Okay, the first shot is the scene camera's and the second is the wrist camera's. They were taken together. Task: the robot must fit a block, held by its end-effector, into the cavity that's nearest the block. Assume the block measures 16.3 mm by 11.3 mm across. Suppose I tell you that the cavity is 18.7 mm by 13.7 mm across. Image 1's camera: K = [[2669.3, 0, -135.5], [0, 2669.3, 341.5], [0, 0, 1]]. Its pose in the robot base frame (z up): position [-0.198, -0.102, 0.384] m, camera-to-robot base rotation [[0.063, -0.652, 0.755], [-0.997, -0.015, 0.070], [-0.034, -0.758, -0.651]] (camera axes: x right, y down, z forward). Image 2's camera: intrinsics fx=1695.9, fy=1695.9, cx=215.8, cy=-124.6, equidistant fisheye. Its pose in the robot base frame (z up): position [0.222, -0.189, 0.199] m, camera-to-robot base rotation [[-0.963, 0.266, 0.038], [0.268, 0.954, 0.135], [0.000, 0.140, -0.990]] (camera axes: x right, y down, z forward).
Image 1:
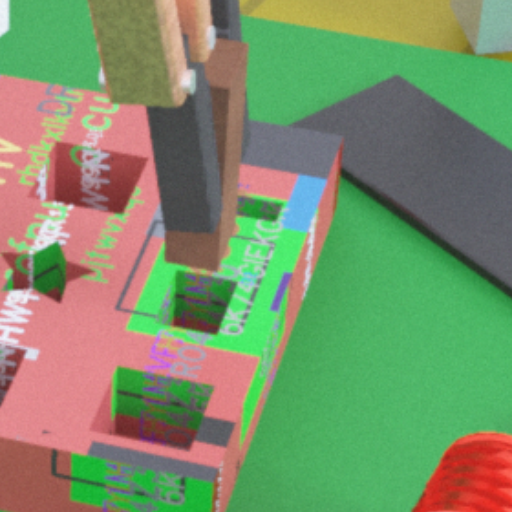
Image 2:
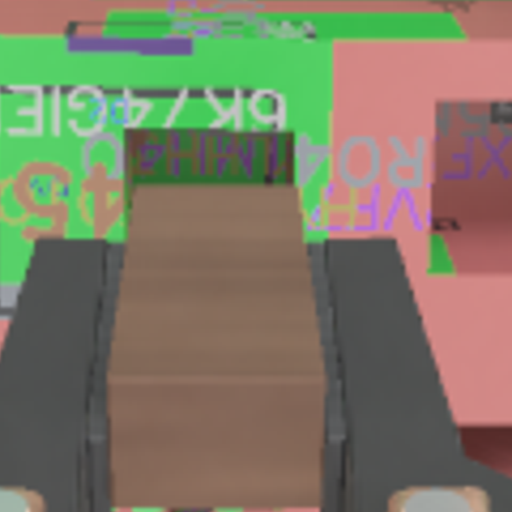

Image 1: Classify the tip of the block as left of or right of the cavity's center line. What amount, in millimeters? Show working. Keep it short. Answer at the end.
Tip at (199, 244), cavity at (196, 302)
Gap along the axis ≈ 16.2 mm
Pushed straight in, it lands at (196, 304)
Its miss has a component of 0.0 px left
Scale that way ≈ 4.77 px/mm
Offset = 0.0 / 4.77 = 0.0 mm
Final answer: 0.0 mm

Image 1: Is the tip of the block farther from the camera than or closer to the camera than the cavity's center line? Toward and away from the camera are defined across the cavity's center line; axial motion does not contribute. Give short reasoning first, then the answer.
Image 1: tip at (199, 244), cavity at (196, 302)
Image 2: tip at (216, 237), cavity at (209, 188)
Let g be the gap along the axis, d the offset away from image 1's camera, and s the offset to the right in image 1
s ≈ 0.0 mm
In image 1 it looks 12.0 mm out along the axis: 0.77 g + 0.64 d = 12.0
In image 2 it looks 0.8 mm across the axis (right is positive): -0.98 d - 0.21 s = 0.8
Solving: g = 16.3 mm, d = -0.8 mm
Final answer: Closer
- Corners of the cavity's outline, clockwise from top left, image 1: (176, 269), (238, 281), (217, 335), (153, 322)
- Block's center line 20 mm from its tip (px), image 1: (204, 167)
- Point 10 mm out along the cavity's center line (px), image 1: (198, 265)
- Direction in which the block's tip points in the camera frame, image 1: [0.03, 0.76, 0.65]
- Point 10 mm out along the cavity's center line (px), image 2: (208, 218)
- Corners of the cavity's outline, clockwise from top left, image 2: (124, 127), (295, 129), (292, 246), (124, 244)
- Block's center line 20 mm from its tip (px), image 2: (216, 314)
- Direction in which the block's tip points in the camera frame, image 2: [0.00, -0.14, 0.99]
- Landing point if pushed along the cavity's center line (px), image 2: (216, 186)
